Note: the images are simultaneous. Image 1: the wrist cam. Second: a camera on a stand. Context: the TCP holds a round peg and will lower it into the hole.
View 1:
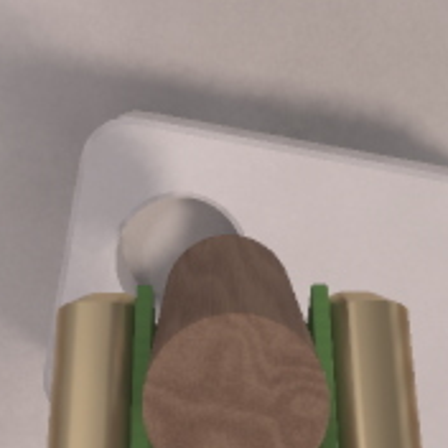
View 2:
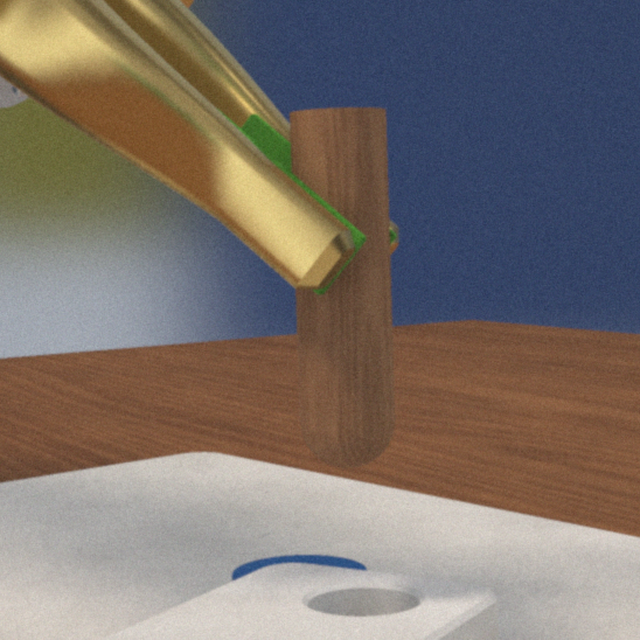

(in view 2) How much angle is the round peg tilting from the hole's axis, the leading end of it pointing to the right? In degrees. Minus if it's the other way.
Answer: 0

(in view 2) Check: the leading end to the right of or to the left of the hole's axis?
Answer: left

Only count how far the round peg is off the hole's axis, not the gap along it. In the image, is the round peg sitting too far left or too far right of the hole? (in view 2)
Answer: Left

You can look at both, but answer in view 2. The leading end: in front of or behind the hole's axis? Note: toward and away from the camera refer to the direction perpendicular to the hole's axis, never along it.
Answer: in front

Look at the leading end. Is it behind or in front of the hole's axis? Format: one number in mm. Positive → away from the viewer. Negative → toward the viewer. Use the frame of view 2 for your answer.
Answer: -6.1
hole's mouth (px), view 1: (179,261)
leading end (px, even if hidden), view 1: (227,286)
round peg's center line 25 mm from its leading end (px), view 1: (230,328)
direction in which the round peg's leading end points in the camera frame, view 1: [0.02, -0.14, 0.99]
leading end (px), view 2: (348,466)
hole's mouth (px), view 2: (363,598)
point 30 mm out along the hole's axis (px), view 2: (357,411)
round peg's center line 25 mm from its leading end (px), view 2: (343,305)
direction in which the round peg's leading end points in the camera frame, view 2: [0.03, 1.00, 0.05]
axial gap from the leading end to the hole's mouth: 22.4 mm
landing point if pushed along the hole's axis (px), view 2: (353,609)
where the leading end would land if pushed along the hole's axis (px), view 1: (225,259)

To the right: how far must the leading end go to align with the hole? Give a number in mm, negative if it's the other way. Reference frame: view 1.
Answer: -6.3

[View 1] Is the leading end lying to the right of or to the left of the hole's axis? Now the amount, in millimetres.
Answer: right, 6.3 mm
